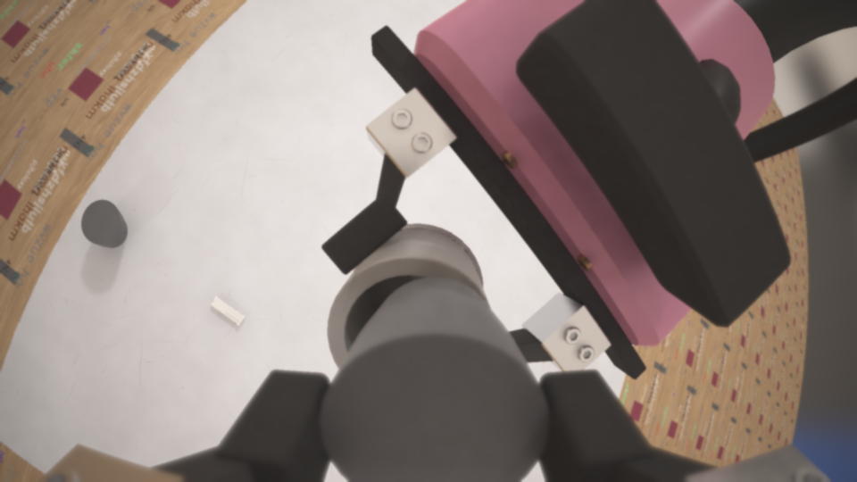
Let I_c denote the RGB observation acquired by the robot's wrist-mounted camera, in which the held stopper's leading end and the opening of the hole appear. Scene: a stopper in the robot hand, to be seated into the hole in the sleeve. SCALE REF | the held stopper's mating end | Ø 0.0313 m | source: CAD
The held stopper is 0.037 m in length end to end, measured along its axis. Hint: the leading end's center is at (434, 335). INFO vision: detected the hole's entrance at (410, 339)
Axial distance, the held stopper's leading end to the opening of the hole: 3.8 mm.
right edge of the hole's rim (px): (477, 343)
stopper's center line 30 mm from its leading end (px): (434, 409)
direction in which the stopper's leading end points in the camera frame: [0.01, -0.19, 0.98]
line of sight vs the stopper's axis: 23.7°
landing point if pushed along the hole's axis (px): (434, 328)
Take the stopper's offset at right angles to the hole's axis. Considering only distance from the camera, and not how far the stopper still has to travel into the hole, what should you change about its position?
Move it farther from the camera
